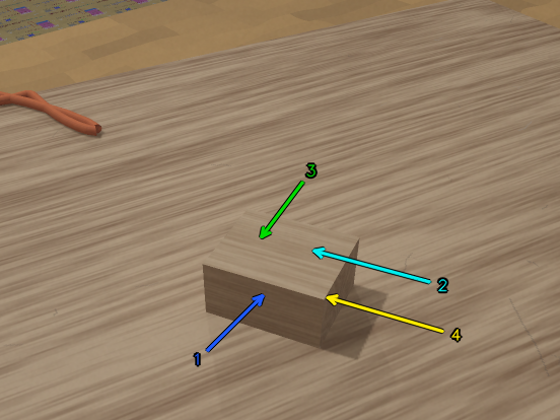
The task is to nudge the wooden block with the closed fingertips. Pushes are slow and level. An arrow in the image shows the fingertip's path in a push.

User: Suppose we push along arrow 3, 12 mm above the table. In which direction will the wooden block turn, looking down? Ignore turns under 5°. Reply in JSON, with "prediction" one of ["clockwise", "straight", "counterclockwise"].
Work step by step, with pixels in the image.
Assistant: The push goes from (302, 182) to (261, 236).
In the image, it goes mostly down.
The center of mass is at (281, 275). Projected to the push's height, it's at (282, 265).
The push's line passes left of the center of mass.
Pushing down, left of the center of mass, turns it counterclockwise.
Answer: {"prediction": "counterclockwise"}
